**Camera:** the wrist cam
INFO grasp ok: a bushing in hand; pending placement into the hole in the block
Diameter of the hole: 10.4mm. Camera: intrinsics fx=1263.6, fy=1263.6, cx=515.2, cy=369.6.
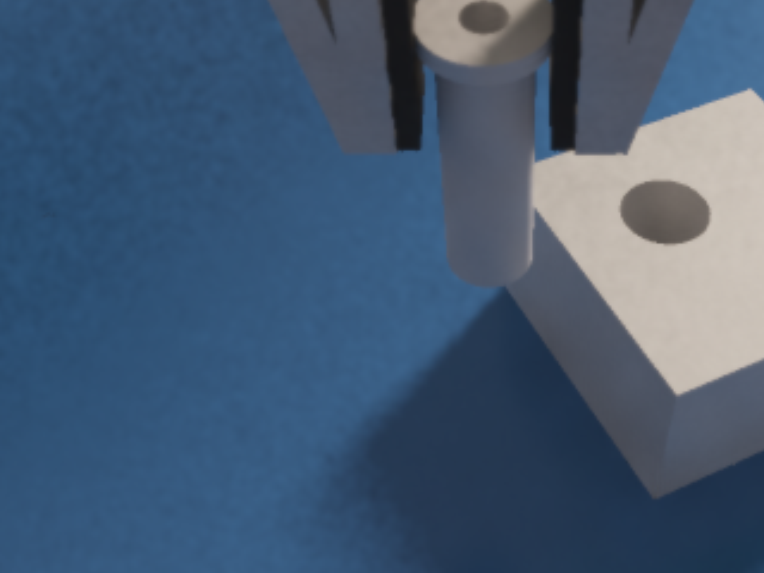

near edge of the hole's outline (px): (663, 244)
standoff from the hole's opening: 12 mm
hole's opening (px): (665, 211)
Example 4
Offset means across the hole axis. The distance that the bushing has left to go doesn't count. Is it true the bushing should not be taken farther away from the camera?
No
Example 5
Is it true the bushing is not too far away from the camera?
Yes
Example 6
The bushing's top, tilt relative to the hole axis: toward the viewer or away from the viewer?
toward
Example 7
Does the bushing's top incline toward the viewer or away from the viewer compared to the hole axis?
toward
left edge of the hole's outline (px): (619, 206)
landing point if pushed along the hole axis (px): (487, 336)
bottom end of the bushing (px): (489, 254)
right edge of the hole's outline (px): (710, 216)
